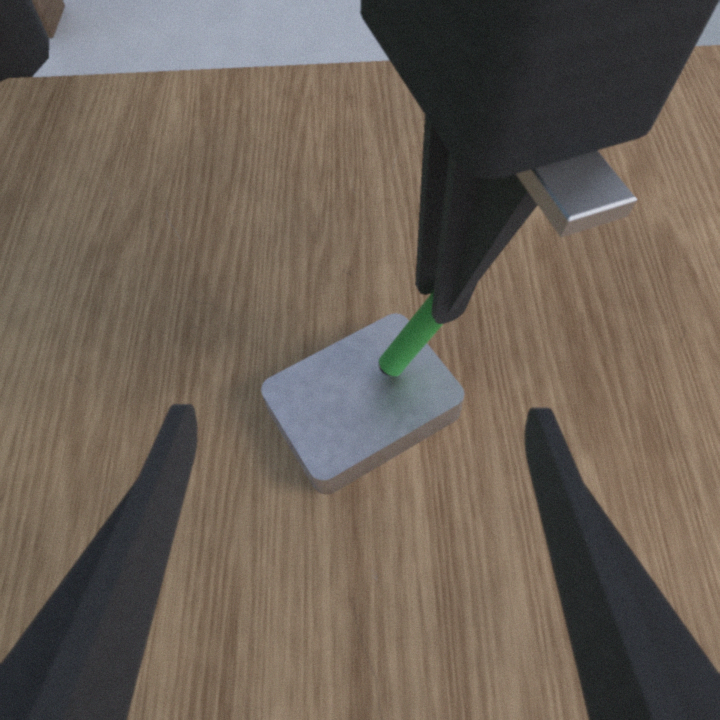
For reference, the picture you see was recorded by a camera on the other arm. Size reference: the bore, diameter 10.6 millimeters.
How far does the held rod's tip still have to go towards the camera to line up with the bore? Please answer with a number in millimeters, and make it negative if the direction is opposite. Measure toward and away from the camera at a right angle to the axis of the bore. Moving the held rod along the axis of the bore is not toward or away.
-3.9
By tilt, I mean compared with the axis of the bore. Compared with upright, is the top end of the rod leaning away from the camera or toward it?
away
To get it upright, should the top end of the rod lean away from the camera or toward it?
toward
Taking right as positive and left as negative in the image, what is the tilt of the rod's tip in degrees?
-29.5°
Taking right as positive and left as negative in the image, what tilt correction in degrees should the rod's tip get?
29.5°
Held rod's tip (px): [390, 365]
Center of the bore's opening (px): [391, 364]
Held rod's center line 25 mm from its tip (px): [424, 324]
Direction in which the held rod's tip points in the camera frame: [-0.47, 0.61, 0.64]
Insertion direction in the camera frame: [0.03, 0.52, 0.85]
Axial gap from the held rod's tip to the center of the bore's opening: 5.6 mm
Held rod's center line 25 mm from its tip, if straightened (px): [390, 329]
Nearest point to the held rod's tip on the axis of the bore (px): [391, 357]
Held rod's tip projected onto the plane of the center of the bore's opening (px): [390, 372]
